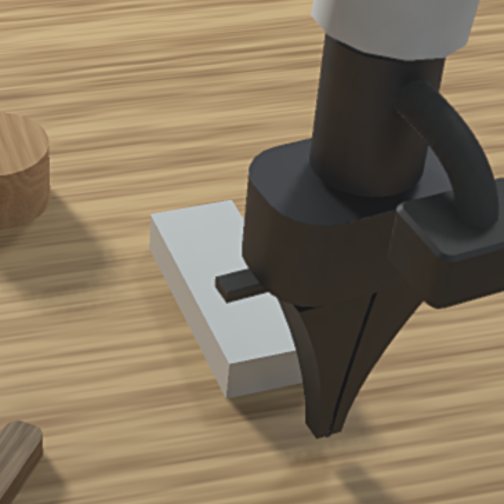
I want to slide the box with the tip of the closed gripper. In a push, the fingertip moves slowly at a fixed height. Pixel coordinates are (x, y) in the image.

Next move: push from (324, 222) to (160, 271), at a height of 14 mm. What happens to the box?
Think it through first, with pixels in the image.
In the image, it goes mostly left.
The center of mass is at (229, 293). Projected to the push's height, it's at (229, 288).
The push's line passes above the center of mass.
Pushing left, above the center of mass, turns it counterclockwise.
Answer: It slides, and turns counterclockwise by about 45° (seen from above).
